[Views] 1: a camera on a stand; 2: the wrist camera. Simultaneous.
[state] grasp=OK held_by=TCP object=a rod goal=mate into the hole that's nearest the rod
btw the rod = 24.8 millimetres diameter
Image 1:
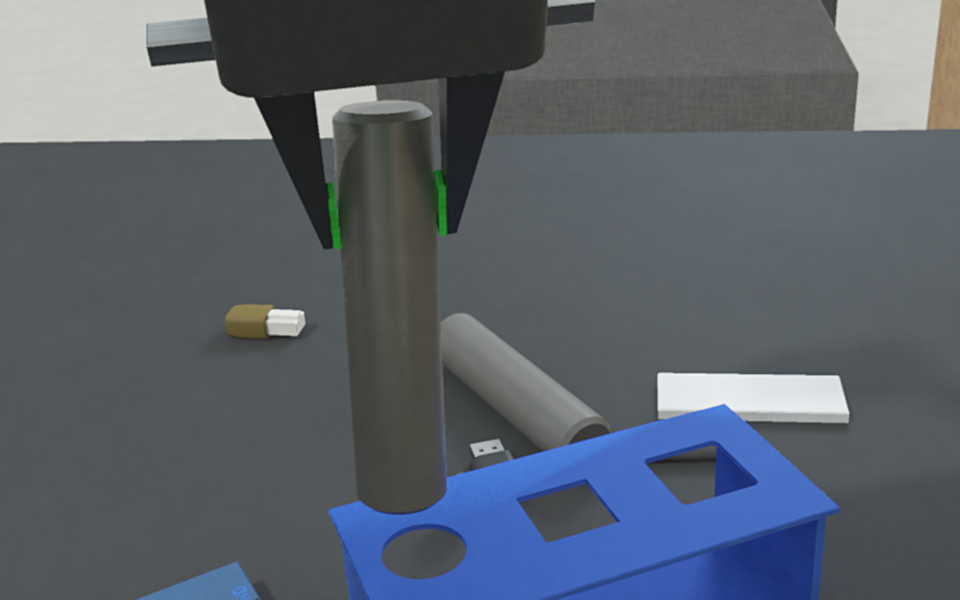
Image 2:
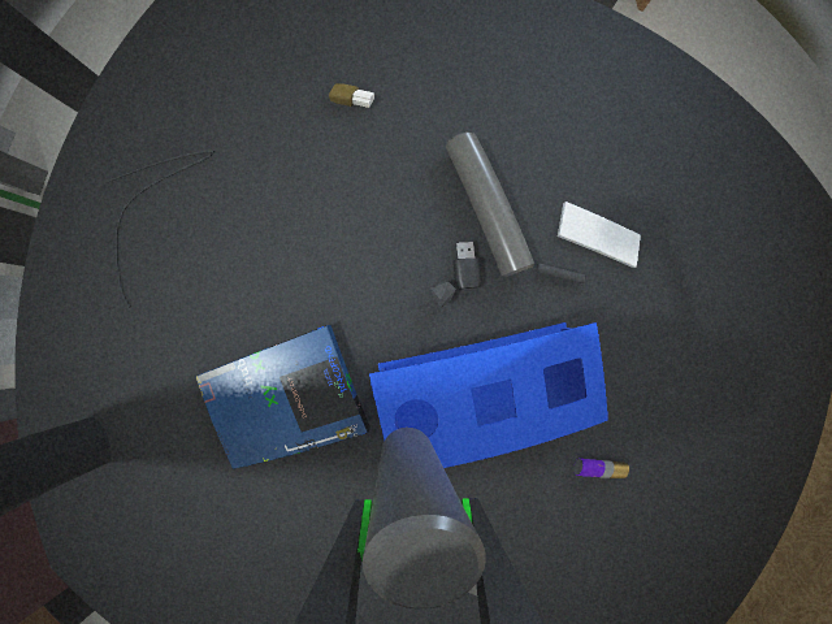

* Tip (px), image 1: [402, 496]
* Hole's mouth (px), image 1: [423, 550]
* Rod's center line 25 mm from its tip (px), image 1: [398, 413]
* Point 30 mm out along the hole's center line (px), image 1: [415, 465]
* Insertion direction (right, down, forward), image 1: [0.06, 0.89, 0.45]
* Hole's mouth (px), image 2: [416, 420]
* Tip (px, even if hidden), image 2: [407, 450]
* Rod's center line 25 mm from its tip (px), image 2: [409, 463]
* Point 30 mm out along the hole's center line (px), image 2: [416, 438]
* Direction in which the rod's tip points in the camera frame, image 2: [-0.05, 0.19, 0.98]
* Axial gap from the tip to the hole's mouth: 26 mm
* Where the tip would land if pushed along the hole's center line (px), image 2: [408, 433]
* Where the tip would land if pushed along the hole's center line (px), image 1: [410, 570]
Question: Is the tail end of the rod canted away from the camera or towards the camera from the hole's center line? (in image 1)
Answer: Away
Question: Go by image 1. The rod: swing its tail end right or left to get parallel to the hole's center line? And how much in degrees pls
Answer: 3° left
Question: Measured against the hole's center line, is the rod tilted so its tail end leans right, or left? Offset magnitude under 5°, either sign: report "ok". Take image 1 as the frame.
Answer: ok
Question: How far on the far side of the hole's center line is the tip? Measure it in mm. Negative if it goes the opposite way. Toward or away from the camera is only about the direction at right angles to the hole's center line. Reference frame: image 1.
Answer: -8
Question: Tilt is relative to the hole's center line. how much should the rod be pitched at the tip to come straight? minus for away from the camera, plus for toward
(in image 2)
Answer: +9°
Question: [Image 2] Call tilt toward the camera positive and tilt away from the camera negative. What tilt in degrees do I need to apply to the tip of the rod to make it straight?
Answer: +9°
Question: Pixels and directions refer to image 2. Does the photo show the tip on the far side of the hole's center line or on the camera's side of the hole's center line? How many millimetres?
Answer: 8 mm to the far side
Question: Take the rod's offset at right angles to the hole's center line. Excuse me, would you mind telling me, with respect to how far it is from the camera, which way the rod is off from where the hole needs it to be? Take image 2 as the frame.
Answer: Too far from the camera
